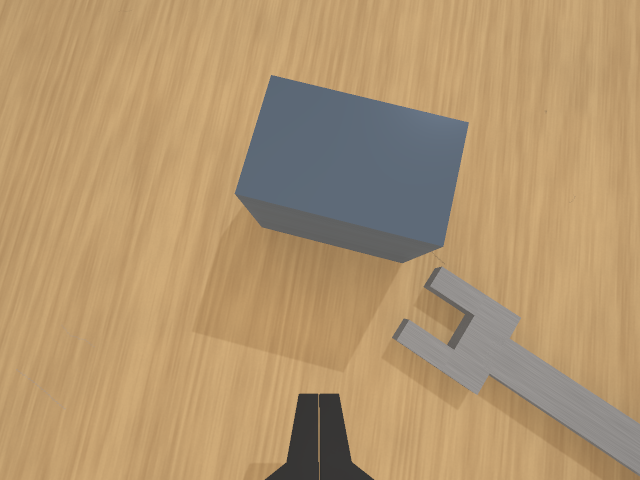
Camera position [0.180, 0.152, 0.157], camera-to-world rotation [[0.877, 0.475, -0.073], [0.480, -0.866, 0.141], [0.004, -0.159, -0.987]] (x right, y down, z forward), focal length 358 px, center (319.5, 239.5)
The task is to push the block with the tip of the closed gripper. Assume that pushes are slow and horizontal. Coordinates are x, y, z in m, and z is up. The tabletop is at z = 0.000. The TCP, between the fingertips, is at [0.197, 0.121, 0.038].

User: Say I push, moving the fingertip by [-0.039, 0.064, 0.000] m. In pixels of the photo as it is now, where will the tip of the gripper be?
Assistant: [309, 179]

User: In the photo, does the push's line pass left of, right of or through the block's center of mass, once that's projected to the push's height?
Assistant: Left of it

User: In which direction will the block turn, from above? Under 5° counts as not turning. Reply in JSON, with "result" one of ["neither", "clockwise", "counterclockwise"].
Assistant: {"result": "clockwise"}
